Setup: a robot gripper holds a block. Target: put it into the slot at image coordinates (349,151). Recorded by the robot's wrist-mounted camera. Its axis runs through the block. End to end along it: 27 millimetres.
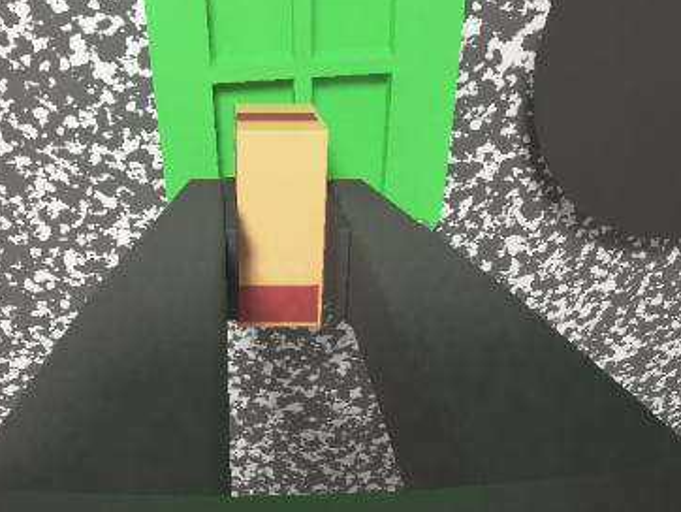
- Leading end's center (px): [272, 191]
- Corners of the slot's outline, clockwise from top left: [311, 77], [392, 72], [382, 216], [310, 221]
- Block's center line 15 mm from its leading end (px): [276, 213]
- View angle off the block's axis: 17°
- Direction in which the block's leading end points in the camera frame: [0.00, -0.25, 0.97]
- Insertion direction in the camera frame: [-0.03, -0.59, 0.80]
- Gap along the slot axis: 7.5 mm
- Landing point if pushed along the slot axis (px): [269, 170]
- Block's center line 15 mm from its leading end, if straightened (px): [278, 238]
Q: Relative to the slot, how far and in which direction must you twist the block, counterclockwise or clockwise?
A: Twist it 4° counterclockwise.
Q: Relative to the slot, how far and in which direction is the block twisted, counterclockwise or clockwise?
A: It's twisted 4° clockwise.
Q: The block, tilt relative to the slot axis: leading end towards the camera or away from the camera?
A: Away
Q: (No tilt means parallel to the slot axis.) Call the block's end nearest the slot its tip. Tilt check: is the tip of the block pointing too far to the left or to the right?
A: left
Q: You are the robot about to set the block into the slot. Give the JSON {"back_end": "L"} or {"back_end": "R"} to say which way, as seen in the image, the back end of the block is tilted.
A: {"back_end": "R"}
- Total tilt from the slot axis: 22°
